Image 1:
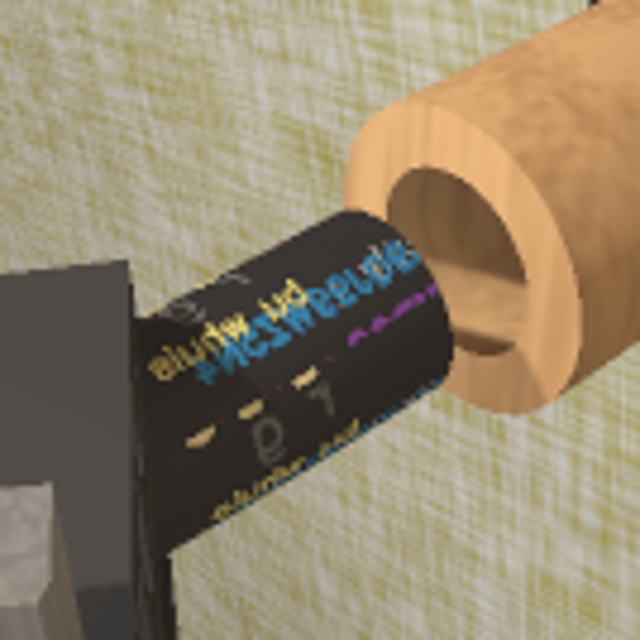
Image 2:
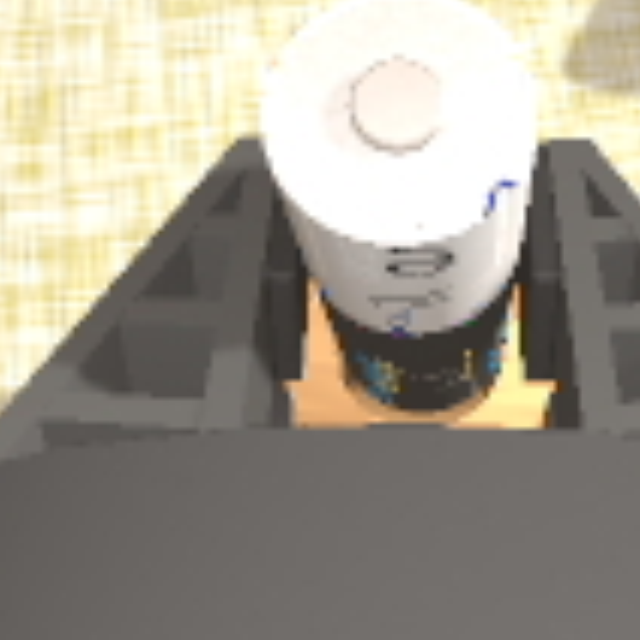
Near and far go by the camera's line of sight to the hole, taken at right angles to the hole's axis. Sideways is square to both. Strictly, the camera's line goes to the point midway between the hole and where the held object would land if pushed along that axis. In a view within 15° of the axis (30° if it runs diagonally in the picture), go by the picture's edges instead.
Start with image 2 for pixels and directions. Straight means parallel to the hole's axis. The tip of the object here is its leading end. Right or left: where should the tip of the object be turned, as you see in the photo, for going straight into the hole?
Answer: left

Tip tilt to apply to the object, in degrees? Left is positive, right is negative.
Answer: +2°

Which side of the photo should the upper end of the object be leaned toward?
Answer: The right.
